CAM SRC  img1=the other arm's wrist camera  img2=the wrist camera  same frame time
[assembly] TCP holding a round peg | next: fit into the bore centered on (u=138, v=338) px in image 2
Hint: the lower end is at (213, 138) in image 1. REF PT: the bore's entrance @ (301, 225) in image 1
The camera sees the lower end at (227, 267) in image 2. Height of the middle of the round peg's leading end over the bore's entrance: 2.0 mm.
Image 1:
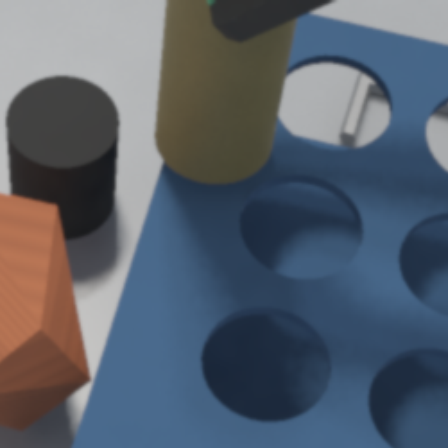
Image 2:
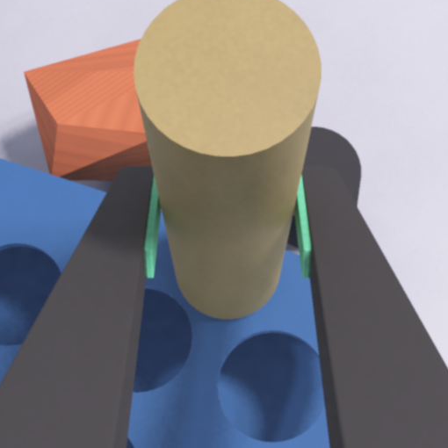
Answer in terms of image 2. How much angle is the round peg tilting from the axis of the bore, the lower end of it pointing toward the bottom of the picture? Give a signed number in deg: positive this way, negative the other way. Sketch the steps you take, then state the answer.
Lower end at (227, 267)
50 mm back along its center line: (227, 185)
If it were straight, that would be at (200, 183)
The difference has a component of 3.2 px toward the bottom of the picture
At about 6.12 px/mm, that's 3.2 / 6.12 = 0.5 mm
Its tail end leans asin(0.5 / 50) = 1° that way, so its lower end points toward the top of the picture
So: -1
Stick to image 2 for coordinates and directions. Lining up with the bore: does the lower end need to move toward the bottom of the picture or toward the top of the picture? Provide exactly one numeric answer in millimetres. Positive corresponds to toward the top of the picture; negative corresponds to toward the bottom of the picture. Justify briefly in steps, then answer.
Lower end at (227, 267), bore at (138, 338)
Gap along the axis ≈ 2.0 mm
Pushed straight in, it lands at (228, 270)
Its miss has a component of 65.9 px toward the top of the picture
Scale that way ≈ 4.81 px/mm
Offset = 65.9 / 4.81 = 13.7 mm
So: -13.7
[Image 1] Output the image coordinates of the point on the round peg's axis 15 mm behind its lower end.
(221, 78)
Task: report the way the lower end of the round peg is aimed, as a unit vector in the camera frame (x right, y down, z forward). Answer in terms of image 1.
[-0.03, 0.51, 0.86]
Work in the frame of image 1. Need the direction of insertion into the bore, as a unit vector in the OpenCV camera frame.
[-0.02, 0.43, 0.90]
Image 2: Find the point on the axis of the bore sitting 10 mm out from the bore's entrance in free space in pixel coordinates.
(129, 328)
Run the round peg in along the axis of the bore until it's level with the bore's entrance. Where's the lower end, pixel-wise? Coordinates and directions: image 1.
(212, 145)
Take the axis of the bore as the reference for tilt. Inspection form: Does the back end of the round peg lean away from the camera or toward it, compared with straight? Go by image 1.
The back end leans 5° away from the camera.
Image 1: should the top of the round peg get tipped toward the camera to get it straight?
yes
